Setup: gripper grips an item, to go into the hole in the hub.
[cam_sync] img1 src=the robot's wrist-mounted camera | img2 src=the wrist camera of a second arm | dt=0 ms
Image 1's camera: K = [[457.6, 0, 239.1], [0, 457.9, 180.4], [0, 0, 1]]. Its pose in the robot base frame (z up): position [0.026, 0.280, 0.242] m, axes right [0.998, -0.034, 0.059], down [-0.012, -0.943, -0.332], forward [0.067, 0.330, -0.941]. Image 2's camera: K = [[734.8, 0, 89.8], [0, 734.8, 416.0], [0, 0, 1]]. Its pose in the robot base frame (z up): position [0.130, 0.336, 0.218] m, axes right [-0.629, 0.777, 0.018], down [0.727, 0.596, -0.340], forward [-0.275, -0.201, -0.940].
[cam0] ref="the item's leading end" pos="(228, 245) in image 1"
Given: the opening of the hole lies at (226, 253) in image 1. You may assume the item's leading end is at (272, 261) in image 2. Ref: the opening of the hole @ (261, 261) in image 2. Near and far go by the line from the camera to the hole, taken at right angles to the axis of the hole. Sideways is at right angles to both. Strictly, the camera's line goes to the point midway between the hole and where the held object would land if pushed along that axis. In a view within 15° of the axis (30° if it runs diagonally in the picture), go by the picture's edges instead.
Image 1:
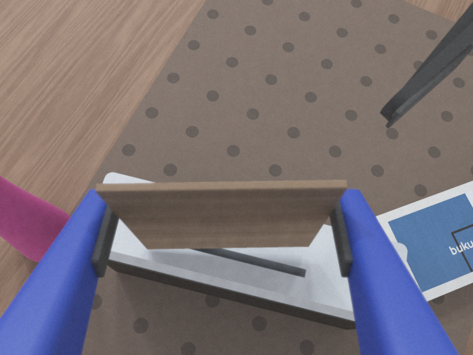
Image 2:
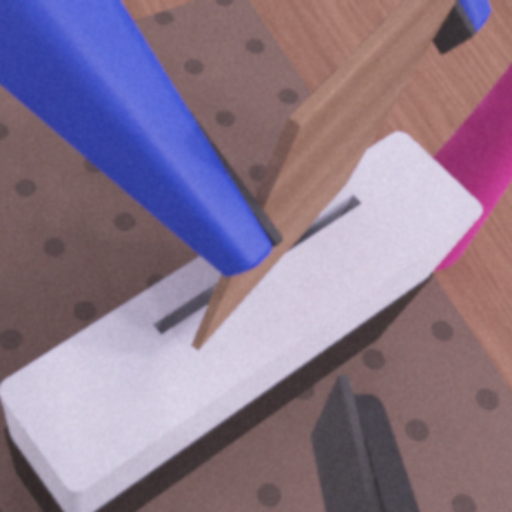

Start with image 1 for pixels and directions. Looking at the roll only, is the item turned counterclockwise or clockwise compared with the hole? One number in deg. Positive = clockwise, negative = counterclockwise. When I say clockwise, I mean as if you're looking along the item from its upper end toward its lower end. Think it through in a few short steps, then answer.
Across its lower end, its midline runs from (148, 246) to (307, 244)
Matched to the hole, that would run from (152, 227) to (306, 263)
So it's rolled about 14° counterclockwise
So: -14

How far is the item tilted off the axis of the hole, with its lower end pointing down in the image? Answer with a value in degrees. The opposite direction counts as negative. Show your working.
Lower end at (228, 245)
50 mm back along its center line: (223, 205)
If it were straight, that would be at (234, 208)
The difference has a component of 3.3 px up in the image
At about 3.59 px/mm, that's 3.3 / 3.59 = 0.9 mm
Its upper end leans asin(0.9 / 50) = 1° that way, so its lower end points down in the image
So: 1

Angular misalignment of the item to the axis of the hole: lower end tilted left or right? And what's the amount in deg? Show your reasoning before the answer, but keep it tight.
Lower end at (228, 245)
50 mm back along its center line: (223, 205)
If it were straight, that would be at (234, 208)
The difference has a component of 11.1 px left
At about 3.73 px/mm, that's 11.1 / 3.73 = 3.0 mm
Its upper end leans asin(3.0 / 50) = 3° that way, so its lower end points right
So: right, 3 degrees

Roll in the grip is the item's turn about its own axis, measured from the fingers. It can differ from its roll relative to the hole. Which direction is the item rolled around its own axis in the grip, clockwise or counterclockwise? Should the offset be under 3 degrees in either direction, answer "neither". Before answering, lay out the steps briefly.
Across its lower end, its midline runs from (148, 246) to (307, 244)
Square in the fingers, that would run from (148, 245) to (307, 245)
So it's rolled about 1° counterclockwise
So: neither

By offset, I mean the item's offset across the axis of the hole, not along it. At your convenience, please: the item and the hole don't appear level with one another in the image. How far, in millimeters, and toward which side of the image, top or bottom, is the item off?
Toward the top, 2.5 mm
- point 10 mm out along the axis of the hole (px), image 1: (227, 248)
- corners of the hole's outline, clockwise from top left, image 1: (149, 230), (306, 269), (304, 277), (147, 238)
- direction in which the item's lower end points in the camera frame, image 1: [0.00, 0.35, 0.94]
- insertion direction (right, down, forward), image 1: [-0.06, 0.33, 0.94]
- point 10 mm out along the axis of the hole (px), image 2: (272, 237)
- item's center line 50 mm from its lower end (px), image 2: (364, 87)
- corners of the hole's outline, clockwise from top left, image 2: (152, 324), (353, 193), (362, 203), (161, 335)
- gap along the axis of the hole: 3.4 mm
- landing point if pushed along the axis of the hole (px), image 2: (269, 268)
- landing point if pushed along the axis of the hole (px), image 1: (227, 247)

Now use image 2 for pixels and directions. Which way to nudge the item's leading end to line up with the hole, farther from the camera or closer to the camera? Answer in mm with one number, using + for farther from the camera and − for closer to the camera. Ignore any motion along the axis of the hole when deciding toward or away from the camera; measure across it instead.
1.0
